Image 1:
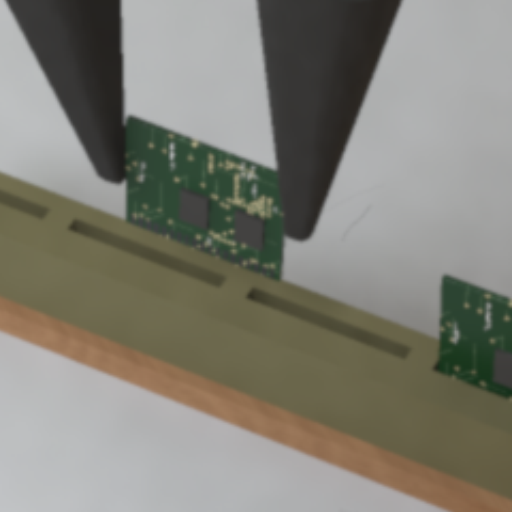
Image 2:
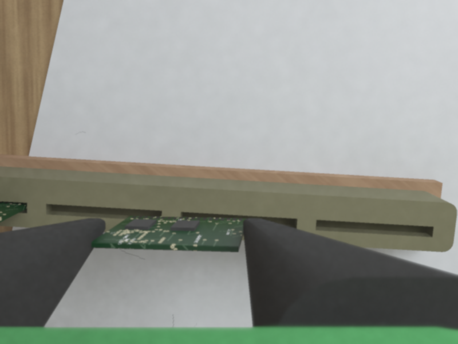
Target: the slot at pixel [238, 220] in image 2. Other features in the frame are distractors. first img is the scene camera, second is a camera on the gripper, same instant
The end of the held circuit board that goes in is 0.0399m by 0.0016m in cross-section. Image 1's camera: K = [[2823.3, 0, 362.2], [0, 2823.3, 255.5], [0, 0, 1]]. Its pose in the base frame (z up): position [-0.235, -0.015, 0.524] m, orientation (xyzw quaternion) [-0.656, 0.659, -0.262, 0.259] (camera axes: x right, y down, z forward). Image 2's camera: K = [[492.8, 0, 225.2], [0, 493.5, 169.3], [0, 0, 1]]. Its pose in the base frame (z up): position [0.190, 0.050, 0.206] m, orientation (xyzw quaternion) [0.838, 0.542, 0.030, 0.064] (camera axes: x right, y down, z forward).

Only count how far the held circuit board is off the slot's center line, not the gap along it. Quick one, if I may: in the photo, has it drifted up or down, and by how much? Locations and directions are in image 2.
Up, 3.2 mm
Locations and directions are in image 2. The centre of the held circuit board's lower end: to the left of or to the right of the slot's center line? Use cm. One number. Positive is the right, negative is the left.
-1.73
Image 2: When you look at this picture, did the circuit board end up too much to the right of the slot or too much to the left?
left
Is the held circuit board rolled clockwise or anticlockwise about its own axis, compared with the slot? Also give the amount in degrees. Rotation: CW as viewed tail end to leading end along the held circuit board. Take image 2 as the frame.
3° anticlockwise
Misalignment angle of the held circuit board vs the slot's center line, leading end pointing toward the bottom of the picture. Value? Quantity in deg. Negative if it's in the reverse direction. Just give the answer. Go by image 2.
+2
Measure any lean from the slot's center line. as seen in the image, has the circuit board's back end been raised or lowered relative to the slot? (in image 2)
it's been raised.
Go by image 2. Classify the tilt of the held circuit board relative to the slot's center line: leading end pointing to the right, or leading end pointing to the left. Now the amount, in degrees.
5° right
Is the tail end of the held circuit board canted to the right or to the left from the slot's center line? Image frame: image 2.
Left
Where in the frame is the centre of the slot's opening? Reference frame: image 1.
(146, 252)
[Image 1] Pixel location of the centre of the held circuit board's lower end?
(203, 250)
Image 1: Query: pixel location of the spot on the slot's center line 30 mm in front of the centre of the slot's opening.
(139, 164)
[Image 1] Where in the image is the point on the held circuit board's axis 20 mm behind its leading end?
(205, 194)
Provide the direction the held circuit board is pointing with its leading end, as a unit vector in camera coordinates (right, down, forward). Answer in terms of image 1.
[-0.06, 0.63, 0.77]
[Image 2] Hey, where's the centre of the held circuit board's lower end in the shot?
(187, 219)
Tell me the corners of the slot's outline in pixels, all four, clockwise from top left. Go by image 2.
(180, 211), (297, 218), (296, 229), (180, 222)
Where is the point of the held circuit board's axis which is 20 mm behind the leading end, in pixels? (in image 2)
(176, 232)
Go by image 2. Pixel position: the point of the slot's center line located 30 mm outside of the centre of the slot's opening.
(239, 244)
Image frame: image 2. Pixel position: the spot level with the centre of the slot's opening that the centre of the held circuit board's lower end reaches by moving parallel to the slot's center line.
(190, 211)
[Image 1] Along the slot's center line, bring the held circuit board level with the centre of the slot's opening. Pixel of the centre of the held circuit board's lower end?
(205, 283)
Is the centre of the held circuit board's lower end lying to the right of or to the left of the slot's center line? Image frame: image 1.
Right
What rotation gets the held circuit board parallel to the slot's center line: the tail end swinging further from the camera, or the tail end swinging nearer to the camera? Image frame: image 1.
Further
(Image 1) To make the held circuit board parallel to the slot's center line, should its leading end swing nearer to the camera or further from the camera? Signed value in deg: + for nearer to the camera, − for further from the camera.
+4
